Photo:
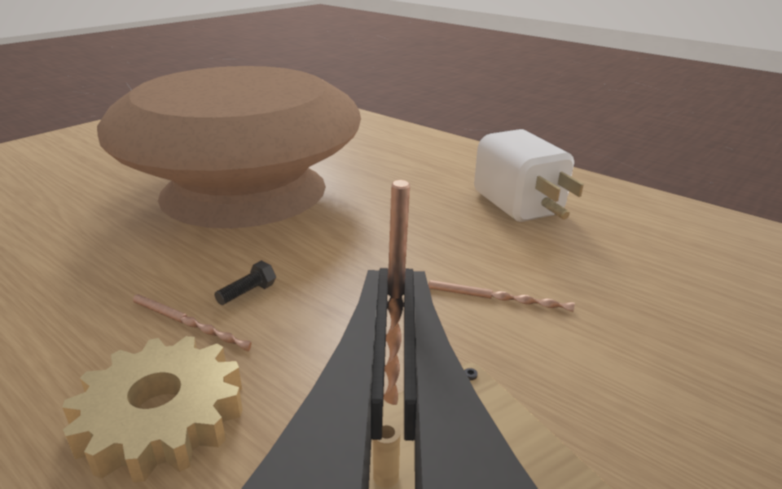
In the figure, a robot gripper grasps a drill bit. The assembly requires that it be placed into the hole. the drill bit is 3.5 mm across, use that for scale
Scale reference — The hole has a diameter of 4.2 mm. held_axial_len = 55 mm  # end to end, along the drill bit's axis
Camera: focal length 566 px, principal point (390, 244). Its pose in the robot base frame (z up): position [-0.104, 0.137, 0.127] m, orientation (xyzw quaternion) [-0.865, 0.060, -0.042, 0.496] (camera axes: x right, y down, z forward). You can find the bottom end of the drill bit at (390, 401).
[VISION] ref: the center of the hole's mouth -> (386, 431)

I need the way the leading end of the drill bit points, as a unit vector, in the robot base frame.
[-0.02, 0.00, -1.00]

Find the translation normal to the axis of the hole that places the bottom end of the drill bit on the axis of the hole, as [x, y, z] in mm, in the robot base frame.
[-0.9, 0.0, 0.0]

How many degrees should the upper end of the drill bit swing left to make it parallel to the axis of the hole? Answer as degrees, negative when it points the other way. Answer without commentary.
+1

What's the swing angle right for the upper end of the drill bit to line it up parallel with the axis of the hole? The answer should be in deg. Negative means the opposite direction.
-1

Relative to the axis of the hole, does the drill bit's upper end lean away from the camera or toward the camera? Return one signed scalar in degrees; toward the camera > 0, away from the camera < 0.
0

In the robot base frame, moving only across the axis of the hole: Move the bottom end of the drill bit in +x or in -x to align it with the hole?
-x

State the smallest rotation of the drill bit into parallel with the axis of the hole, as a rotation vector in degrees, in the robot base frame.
[0, -1, 0]

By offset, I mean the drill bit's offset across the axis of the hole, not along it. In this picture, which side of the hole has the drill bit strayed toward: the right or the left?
It has strayed toward the right.

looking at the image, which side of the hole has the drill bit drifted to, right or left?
right
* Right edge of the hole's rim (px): (395, 432)
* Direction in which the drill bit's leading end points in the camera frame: [-0.03, 0.86, 0.50]
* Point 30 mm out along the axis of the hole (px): (387, 333)
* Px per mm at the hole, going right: 4.2
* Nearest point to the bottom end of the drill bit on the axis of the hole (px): (386, 401)
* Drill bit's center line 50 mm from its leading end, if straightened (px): (393, 207)
